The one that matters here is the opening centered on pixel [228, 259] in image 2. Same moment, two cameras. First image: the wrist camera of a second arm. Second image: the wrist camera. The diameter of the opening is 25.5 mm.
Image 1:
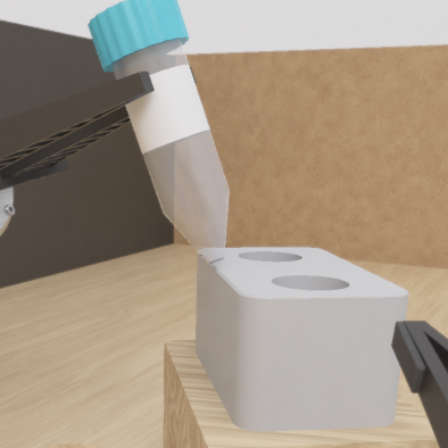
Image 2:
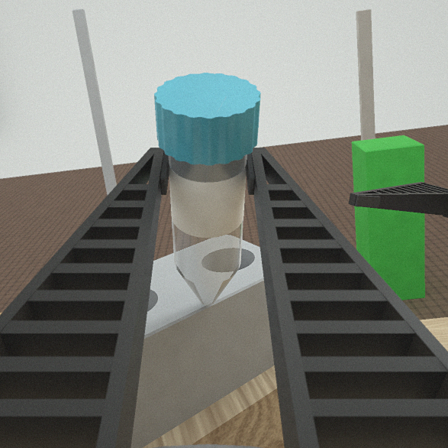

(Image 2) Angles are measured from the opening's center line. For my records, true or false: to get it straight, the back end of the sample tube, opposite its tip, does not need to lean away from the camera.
False
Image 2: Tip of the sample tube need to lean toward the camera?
Yes
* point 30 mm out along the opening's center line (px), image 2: [220, 199]
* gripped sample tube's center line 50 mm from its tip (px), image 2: [207, 198]
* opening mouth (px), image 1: [310, 282]
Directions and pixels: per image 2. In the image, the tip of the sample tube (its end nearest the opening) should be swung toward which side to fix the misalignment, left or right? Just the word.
right
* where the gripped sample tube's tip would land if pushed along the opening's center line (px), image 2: [208, 304]
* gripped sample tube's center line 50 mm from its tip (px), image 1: [169, 123]
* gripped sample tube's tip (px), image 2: [207, 299]
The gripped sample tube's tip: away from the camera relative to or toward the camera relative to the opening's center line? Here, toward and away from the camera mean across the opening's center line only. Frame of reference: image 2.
toward
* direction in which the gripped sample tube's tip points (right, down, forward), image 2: [0.00, 0.83, 0.56]
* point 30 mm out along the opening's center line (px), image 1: [316, 188]
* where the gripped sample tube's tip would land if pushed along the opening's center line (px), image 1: [216, 267]
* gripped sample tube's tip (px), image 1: [216, 260]
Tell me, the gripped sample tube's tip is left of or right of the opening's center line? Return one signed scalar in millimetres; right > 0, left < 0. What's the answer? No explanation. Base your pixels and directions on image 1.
-32.5
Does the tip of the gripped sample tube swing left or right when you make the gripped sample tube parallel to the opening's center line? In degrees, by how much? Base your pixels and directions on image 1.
left, 20°
